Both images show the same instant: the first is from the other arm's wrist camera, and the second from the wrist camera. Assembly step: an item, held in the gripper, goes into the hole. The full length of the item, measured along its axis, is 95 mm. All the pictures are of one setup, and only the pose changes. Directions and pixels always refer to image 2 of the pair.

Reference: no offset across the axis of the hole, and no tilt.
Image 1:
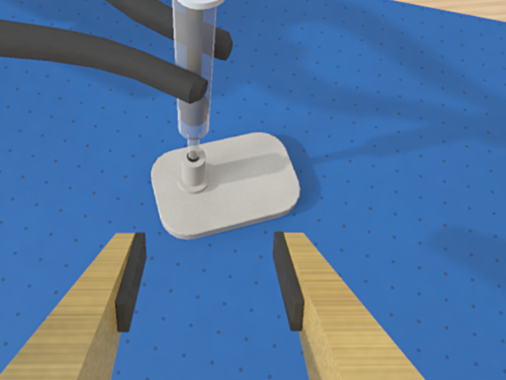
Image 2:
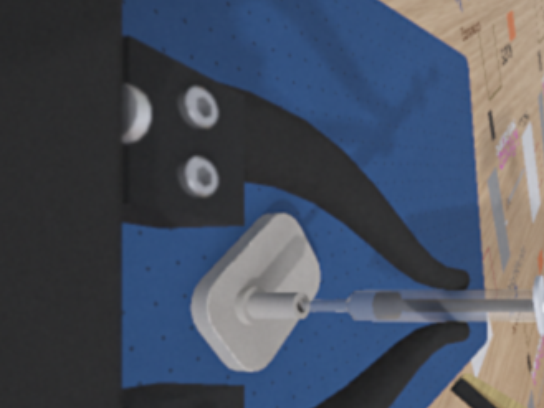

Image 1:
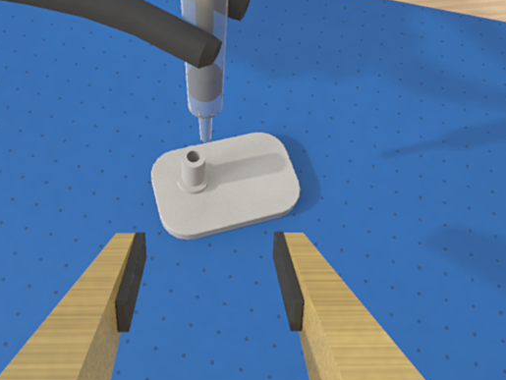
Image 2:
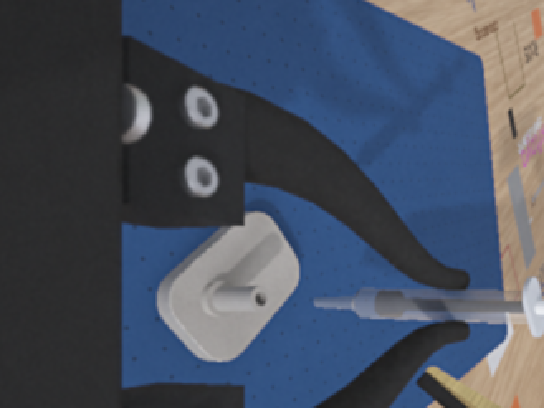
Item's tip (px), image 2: (317, 302)
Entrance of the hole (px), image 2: (261, 298)
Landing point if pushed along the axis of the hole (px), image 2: (272, 302)

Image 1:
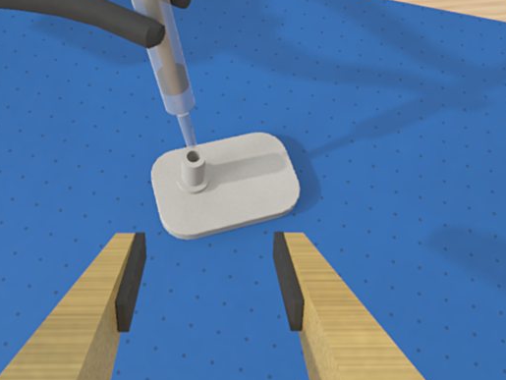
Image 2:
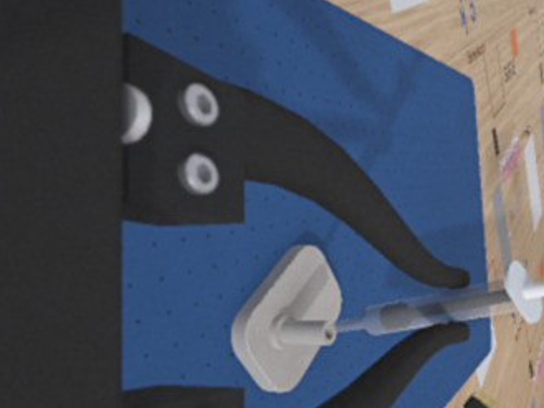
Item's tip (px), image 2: (335, 327)
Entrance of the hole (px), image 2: (329, 332)
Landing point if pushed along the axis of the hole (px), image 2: (326, 327)
